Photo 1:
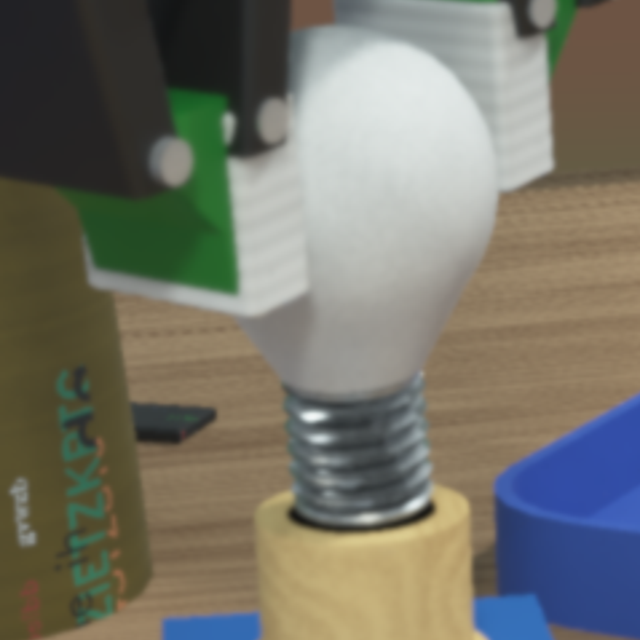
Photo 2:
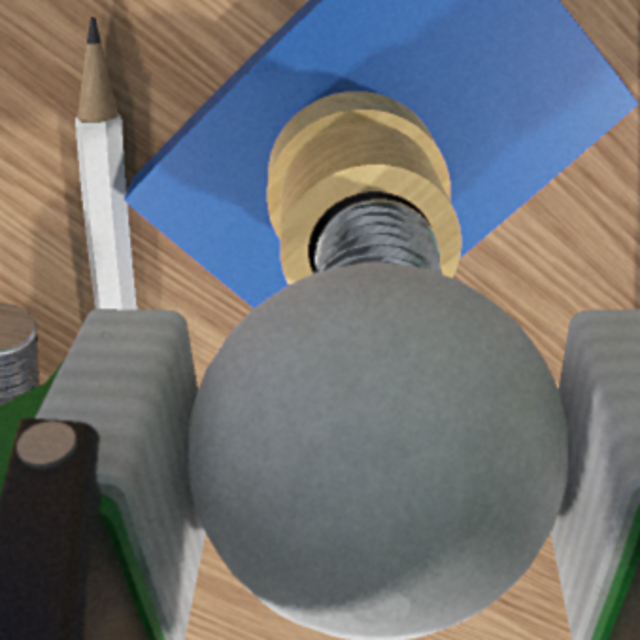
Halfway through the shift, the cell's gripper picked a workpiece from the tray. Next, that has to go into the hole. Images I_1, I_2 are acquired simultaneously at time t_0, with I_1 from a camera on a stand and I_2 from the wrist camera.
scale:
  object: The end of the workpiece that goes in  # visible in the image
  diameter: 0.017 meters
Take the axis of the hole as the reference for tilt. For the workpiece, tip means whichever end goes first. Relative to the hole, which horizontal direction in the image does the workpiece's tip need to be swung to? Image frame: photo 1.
Left
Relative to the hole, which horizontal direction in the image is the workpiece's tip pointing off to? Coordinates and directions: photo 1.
Right
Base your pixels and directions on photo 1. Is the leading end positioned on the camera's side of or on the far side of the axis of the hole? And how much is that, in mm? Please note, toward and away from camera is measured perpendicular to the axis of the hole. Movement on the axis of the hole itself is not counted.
far side, 0.8 mm
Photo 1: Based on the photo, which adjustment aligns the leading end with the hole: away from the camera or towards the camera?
towards
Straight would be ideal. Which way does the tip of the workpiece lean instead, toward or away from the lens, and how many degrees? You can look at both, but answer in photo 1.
Away from the lens, 7°
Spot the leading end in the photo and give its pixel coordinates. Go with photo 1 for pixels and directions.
(363, 499)
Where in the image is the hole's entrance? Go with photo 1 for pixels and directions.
(361, 510)
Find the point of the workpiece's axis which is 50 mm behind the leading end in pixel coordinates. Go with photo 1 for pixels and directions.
(327, 89)
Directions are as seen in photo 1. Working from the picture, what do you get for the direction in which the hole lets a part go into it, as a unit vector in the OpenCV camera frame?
[0.05, 0.96, 0.27]
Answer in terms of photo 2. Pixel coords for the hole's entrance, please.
(371, 250)
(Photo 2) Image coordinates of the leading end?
(378, 251)
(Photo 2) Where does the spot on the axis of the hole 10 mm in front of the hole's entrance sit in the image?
(380, 286)
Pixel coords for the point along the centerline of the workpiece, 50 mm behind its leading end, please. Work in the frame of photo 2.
(378, 545)
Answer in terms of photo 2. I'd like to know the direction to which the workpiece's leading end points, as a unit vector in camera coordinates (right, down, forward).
[0.00, -0.49, 0.87]
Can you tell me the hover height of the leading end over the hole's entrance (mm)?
1.1 mm
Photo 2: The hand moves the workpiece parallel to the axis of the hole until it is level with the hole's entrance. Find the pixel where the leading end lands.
(377, 248)
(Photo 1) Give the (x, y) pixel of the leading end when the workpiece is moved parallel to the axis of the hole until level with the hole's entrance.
(363, 508)
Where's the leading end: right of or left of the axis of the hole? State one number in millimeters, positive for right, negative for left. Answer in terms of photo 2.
0.8
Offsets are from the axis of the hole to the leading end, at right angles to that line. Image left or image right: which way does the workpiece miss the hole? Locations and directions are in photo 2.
Image right
